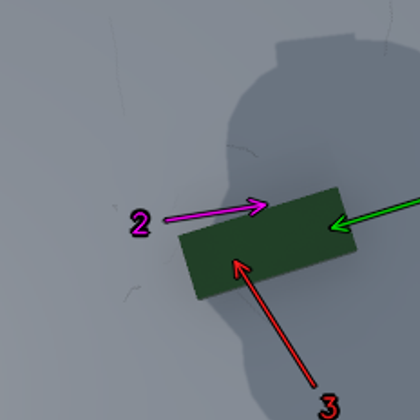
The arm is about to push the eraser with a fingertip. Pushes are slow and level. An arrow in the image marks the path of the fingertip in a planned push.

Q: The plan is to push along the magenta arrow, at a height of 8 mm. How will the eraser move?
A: It slides along with almost no turn.
